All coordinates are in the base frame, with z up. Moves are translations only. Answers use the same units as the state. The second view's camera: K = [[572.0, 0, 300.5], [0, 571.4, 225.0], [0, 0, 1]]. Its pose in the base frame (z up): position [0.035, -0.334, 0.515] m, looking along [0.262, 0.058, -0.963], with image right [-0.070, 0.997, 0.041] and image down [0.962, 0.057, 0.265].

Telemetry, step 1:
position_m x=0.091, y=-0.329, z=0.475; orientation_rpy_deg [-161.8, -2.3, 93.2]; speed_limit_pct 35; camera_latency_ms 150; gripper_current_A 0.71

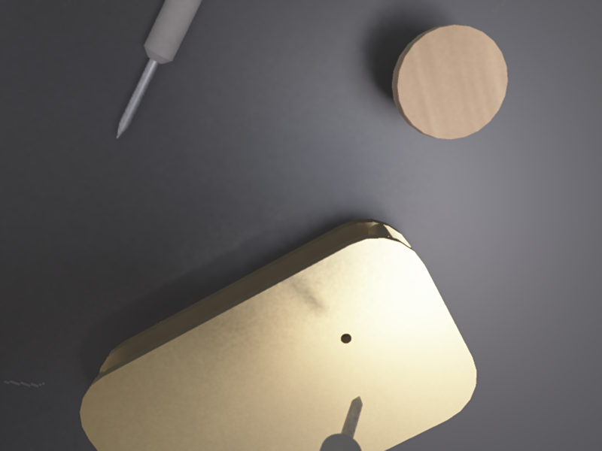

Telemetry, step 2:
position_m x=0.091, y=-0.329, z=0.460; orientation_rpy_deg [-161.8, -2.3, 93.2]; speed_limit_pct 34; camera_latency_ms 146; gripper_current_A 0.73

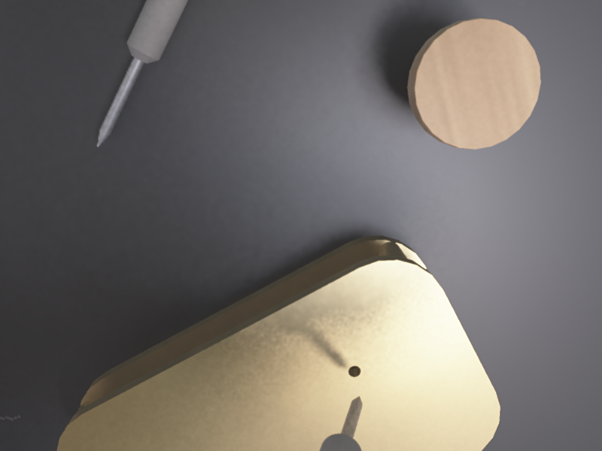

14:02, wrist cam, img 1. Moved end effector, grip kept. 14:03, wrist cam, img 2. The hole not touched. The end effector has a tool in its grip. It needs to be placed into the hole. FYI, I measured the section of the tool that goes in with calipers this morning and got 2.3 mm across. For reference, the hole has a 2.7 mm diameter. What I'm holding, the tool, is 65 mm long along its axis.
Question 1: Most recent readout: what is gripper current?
0.73 A
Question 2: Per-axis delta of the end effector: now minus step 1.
x=0.000, y=0.000, z=-0.015
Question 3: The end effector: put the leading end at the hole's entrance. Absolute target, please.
x=0.089, y=-0.329, z=0.453
